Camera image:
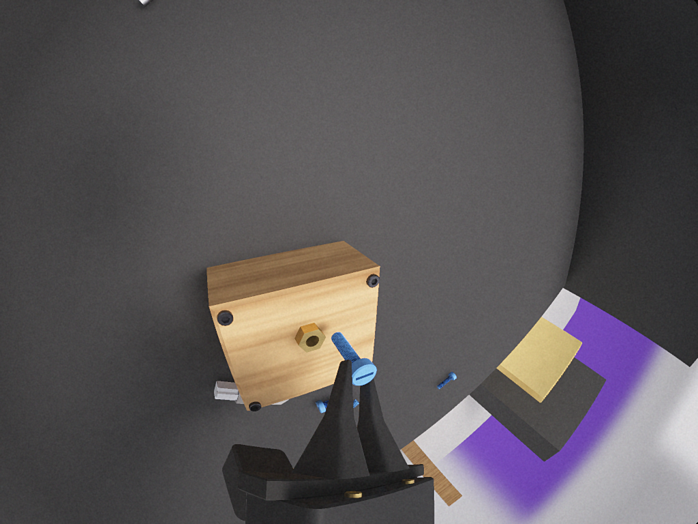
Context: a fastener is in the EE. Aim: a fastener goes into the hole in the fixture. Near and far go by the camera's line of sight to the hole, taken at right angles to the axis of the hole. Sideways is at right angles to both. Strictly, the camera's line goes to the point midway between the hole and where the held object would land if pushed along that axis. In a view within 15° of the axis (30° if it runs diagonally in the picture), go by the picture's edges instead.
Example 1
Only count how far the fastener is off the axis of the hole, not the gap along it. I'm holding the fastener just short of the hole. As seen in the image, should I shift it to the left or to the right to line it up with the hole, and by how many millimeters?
To the left, 10.6 mm

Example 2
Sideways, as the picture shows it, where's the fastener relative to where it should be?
Too far right

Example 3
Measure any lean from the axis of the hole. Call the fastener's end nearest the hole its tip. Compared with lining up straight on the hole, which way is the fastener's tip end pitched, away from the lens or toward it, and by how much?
Away from the lens, 3°

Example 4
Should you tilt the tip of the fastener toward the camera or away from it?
toward

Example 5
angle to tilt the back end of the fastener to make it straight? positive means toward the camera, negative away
-3°

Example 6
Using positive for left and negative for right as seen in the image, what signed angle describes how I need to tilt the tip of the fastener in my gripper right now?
2°
